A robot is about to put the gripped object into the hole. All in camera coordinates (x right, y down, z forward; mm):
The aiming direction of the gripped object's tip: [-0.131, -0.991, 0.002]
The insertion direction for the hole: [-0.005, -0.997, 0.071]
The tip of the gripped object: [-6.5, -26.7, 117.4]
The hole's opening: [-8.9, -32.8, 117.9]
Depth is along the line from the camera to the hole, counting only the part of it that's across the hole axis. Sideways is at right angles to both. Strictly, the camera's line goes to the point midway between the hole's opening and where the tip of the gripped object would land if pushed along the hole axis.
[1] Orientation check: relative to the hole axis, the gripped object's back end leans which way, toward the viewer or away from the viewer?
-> Away

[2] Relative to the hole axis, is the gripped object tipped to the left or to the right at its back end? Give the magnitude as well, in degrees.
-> 8 degrees right

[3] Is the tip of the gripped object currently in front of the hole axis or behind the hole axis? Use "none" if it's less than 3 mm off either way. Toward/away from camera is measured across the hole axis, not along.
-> none
